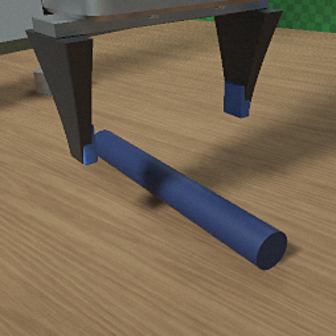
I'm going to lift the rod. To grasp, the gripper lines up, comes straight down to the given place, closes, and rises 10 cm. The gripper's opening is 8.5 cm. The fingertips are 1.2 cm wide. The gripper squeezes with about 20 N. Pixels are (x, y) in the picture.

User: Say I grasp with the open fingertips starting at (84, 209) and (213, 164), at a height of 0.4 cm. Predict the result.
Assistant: It's held firmly, and lifts cleanly.
